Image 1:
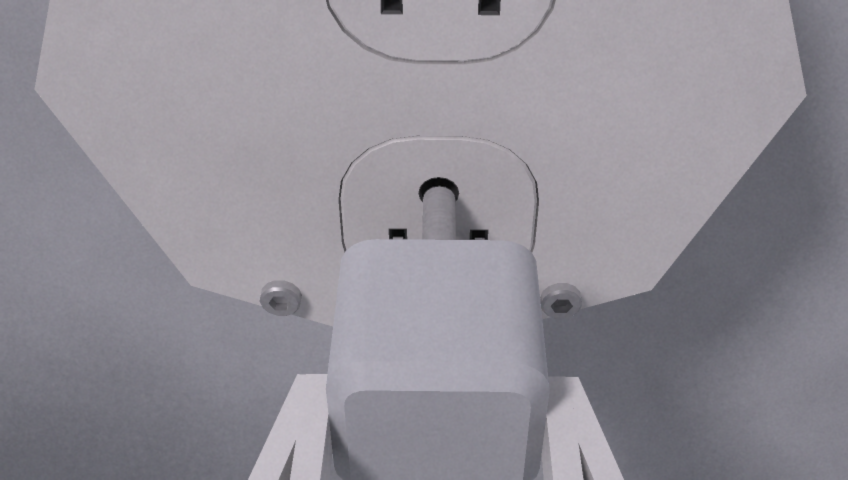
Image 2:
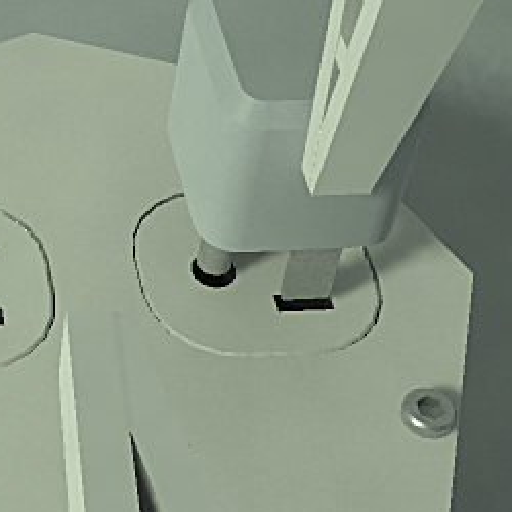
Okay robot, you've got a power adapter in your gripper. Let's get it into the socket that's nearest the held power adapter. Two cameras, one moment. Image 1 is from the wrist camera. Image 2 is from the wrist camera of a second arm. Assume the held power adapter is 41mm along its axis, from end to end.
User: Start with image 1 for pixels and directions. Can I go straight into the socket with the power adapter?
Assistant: Yes. It's lined up and straight, so slide it straight in.
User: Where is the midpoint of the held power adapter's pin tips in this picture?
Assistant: x=438, y=226
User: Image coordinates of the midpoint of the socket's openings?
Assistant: x=438, y=222
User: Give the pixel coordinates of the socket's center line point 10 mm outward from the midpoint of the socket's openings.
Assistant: x=438, y=266
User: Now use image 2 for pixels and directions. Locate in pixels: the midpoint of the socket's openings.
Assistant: x=255, y=268
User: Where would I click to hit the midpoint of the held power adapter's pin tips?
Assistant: x=255, y=262
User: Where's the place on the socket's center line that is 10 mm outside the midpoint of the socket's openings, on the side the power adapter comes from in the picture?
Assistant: x=267, y=218
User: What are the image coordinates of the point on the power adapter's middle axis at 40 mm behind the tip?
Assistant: x=308, y=44
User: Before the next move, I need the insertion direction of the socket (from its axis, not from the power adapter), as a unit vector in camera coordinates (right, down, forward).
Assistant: [-0.02, 0.75, 0.67]
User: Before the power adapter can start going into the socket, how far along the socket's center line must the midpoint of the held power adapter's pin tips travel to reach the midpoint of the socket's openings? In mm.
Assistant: 1.1 mm
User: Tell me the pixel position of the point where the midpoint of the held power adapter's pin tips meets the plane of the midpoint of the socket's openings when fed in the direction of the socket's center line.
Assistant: x=254, y=268
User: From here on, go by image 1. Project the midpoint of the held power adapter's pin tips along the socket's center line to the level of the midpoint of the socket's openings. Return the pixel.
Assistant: x=439, y=221
